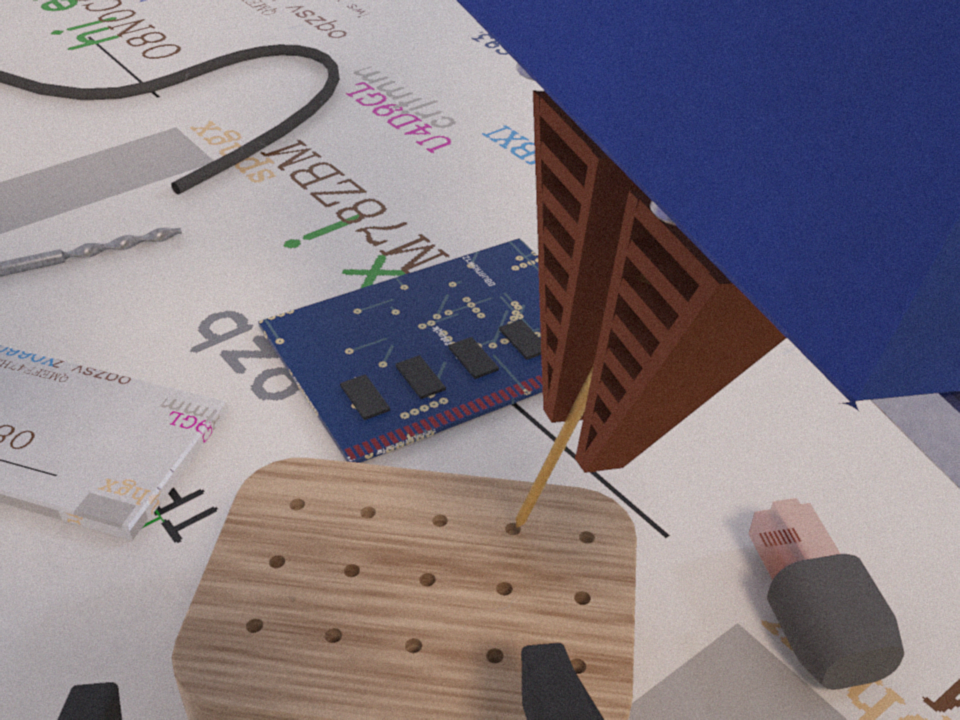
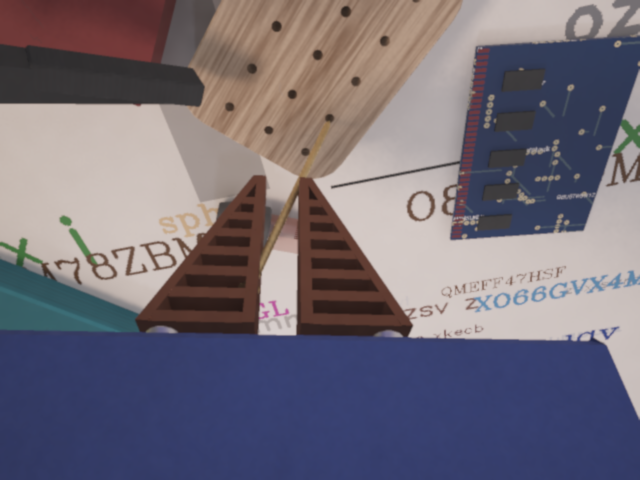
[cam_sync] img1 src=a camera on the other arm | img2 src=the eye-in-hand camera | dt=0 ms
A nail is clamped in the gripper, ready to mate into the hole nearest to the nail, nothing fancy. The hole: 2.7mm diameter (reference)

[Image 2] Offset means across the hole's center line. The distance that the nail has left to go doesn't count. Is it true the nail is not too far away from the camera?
No

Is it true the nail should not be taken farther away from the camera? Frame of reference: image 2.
Yes

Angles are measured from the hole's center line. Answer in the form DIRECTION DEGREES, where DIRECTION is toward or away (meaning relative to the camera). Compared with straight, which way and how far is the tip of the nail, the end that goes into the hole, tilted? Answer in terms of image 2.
toward 2

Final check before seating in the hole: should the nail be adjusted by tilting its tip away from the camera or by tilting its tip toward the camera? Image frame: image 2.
It should be adjusted by tilting its tip 2° away from the camera.

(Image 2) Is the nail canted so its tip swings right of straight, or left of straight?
Right

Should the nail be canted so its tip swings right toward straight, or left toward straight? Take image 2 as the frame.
Left
